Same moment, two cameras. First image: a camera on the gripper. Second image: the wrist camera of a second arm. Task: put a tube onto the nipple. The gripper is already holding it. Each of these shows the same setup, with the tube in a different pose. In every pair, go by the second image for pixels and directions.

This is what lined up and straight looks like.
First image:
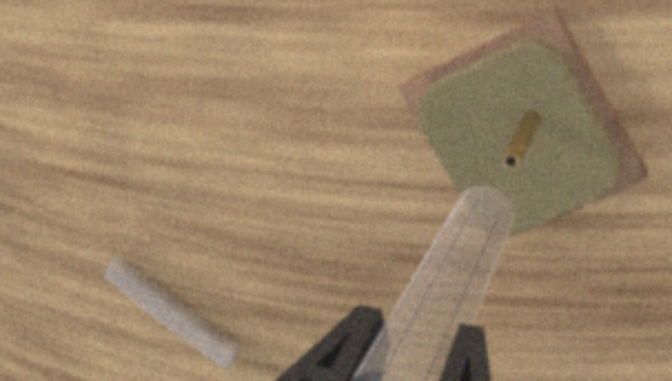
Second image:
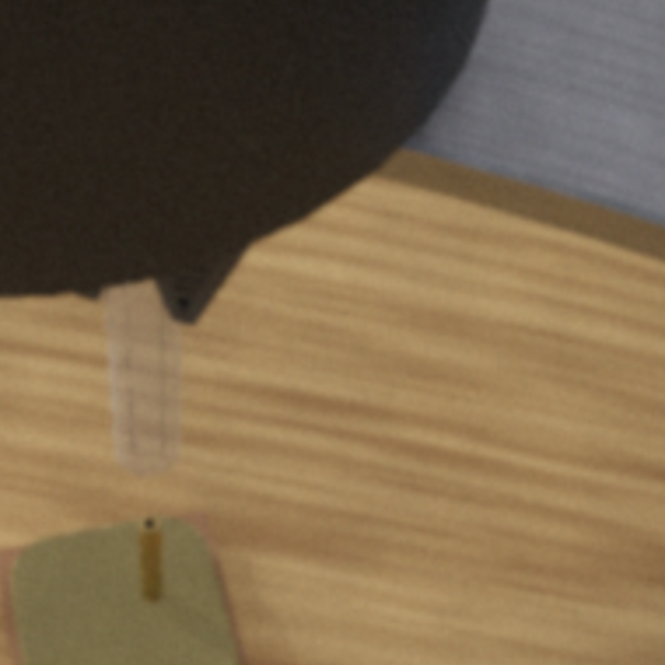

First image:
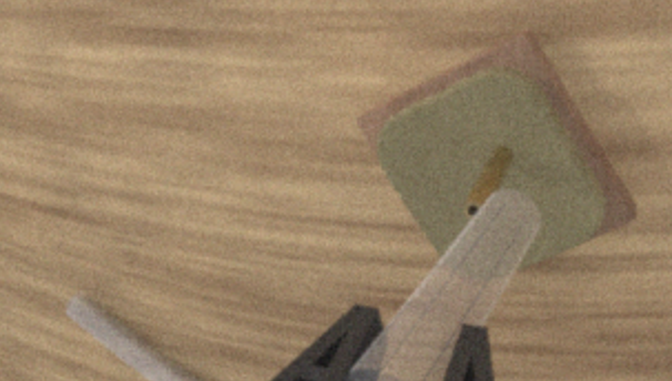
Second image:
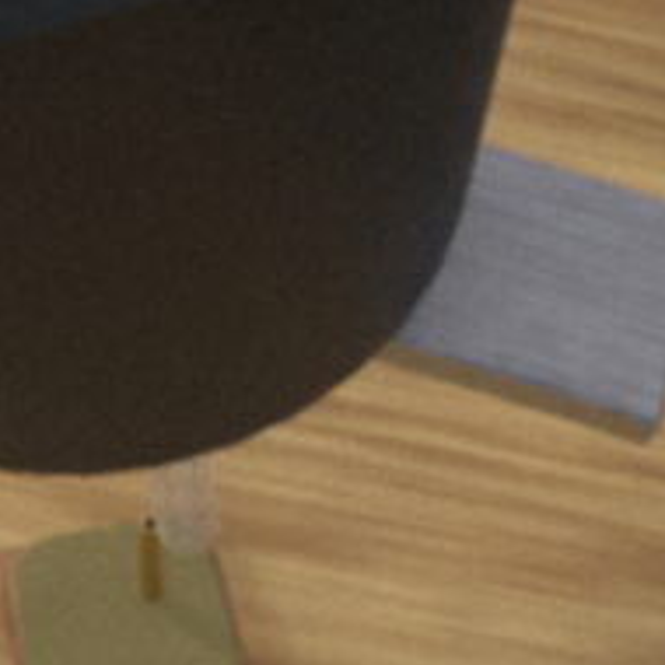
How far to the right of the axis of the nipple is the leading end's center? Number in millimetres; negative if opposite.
+6.8
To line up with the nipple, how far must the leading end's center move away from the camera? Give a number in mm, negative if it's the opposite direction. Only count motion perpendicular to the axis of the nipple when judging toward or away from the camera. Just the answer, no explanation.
+1.9
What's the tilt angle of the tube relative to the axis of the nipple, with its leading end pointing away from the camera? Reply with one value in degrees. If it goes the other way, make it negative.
-2
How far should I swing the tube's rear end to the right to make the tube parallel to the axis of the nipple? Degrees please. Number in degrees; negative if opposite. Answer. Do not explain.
+6
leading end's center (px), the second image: (189, 531)

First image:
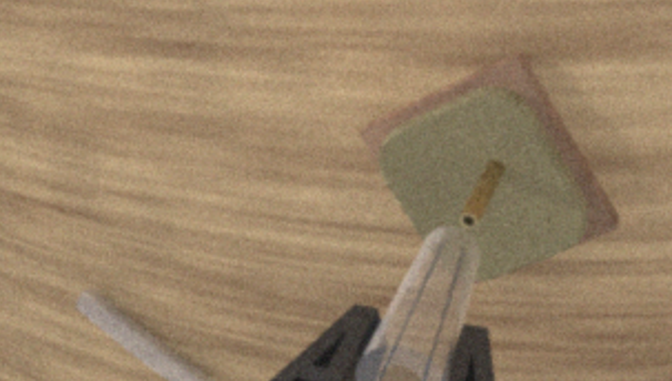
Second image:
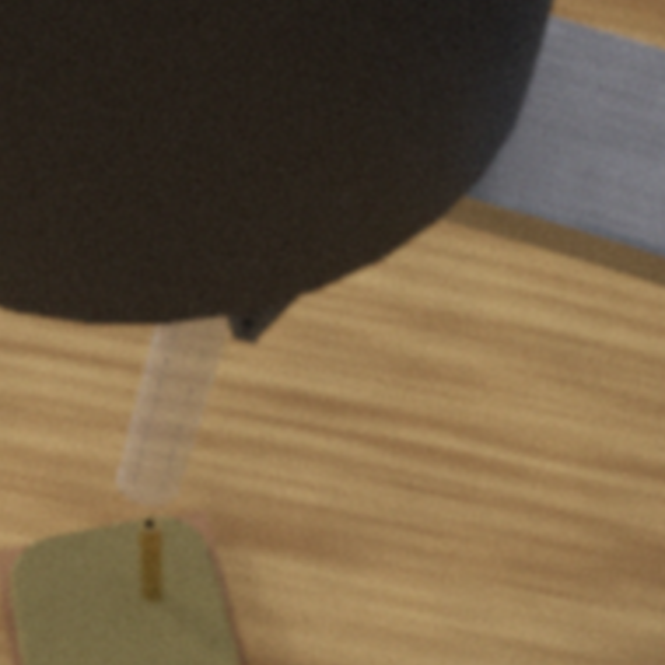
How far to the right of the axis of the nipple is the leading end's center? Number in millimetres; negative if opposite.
-0.2
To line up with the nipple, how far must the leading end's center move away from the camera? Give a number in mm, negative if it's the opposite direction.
-0.1
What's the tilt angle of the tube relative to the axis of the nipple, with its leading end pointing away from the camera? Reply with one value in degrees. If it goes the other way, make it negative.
-10
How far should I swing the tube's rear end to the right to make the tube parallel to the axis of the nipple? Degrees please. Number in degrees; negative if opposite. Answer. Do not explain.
-12
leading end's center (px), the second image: (147, 484)

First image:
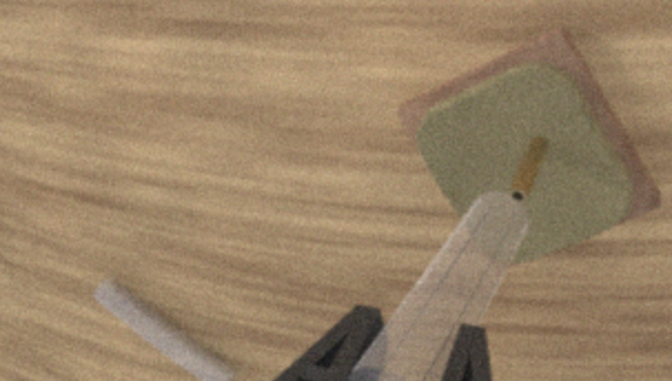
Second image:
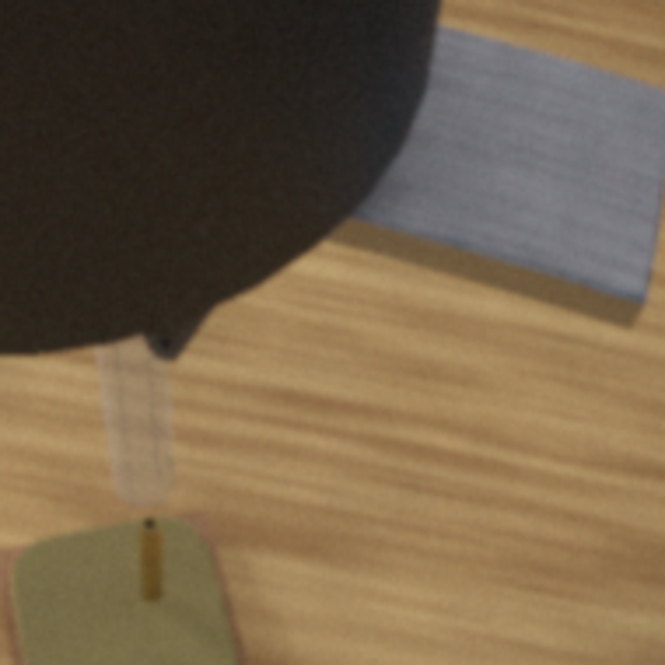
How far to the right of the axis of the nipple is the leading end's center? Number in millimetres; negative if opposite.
-0.6
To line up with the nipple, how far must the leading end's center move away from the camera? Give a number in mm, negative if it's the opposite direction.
-1.5
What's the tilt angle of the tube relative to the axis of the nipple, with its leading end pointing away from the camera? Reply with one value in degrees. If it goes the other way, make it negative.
-3
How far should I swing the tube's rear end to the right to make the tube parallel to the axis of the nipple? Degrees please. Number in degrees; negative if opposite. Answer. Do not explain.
+2
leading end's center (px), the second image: (145, 483)

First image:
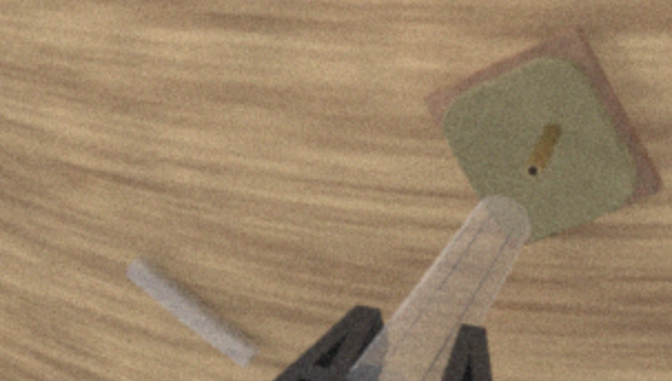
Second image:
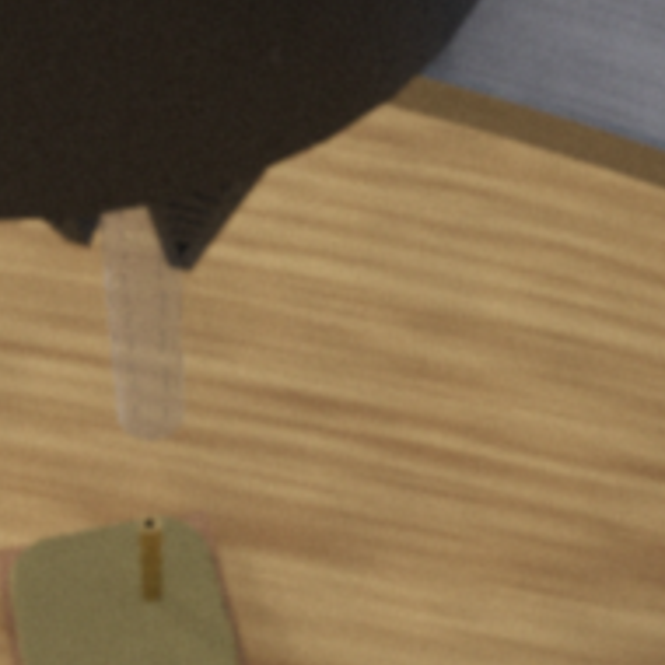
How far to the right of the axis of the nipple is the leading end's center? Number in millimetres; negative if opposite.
+0.7
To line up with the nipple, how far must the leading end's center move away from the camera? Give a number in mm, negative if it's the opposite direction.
-2.2
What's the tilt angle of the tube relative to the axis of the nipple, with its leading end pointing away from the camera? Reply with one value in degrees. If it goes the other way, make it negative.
-2
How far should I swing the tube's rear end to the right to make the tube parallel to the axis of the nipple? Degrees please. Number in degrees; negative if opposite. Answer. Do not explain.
+1
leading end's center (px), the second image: (151, 415)
